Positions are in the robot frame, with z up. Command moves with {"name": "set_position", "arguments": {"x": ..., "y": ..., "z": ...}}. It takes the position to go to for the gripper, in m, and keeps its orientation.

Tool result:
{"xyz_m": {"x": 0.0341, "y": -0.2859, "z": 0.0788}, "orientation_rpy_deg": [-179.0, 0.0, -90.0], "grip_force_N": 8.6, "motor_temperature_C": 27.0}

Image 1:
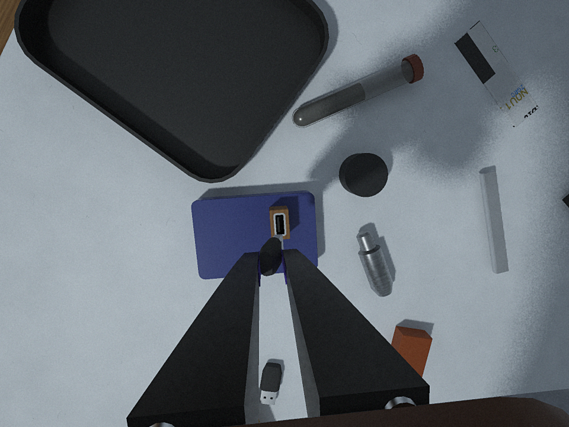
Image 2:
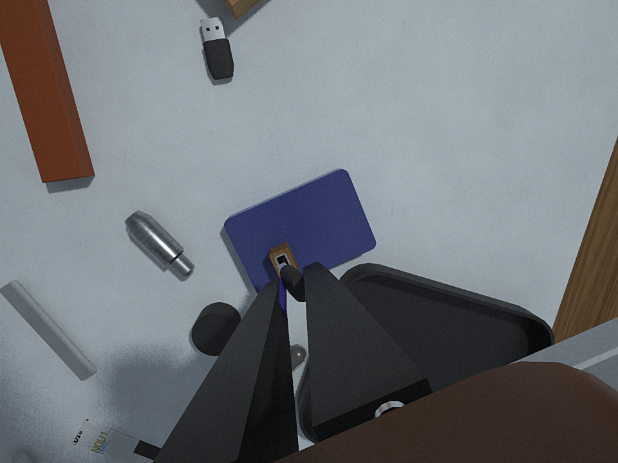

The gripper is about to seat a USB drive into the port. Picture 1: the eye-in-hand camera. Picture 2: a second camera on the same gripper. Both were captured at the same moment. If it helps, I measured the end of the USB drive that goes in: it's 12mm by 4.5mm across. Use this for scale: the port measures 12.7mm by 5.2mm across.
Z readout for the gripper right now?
0.0788
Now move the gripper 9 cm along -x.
{"name": "set_position", "arguments": {"x": -0.0559, "y": -0.2859, "z": 0.0788}}
